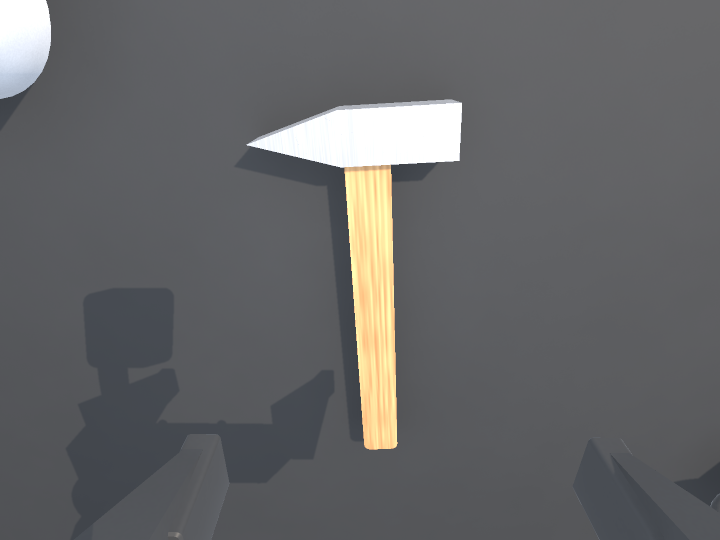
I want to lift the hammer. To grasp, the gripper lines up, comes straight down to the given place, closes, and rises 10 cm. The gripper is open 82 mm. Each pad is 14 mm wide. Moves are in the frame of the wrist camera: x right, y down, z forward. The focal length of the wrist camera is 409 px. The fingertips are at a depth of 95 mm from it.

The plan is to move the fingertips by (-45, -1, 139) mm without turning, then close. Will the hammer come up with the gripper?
No.
